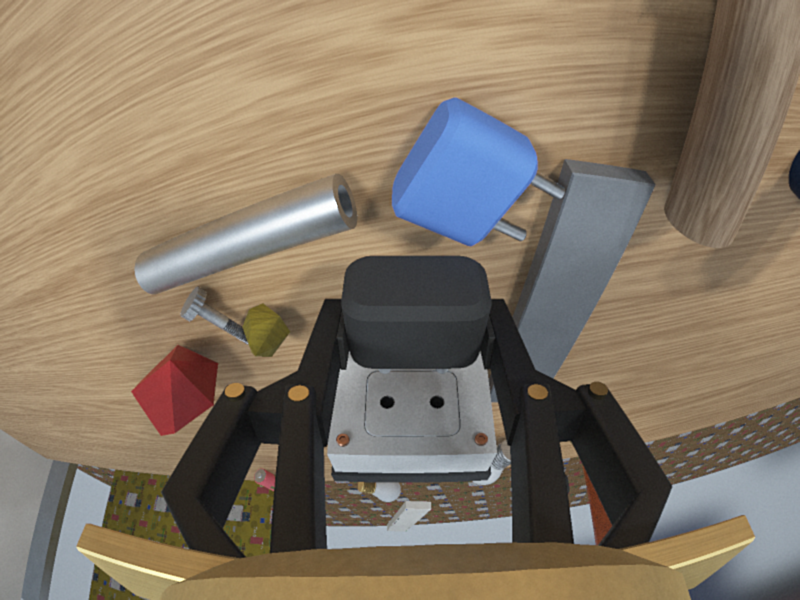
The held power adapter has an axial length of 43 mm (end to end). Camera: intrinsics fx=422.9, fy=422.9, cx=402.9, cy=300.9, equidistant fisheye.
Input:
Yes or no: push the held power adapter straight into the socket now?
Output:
Yes. It's lined up and straight, so guide it straight in.
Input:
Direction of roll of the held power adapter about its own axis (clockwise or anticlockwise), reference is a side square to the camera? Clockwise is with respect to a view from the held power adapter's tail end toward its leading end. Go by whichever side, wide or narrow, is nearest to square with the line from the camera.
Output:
anticlockwise
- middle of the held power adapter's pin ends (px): x=413, y=369
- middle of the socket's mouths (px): x=412, y=402
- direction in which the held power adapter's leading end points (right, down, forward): [0.00, 0.65, 0.76]
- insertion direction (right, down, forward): [0.00, 0.65, 0.76]
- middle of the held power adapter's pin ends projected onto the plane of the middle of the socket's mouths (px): x=412, y=401
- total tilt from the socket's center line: 0 degrees
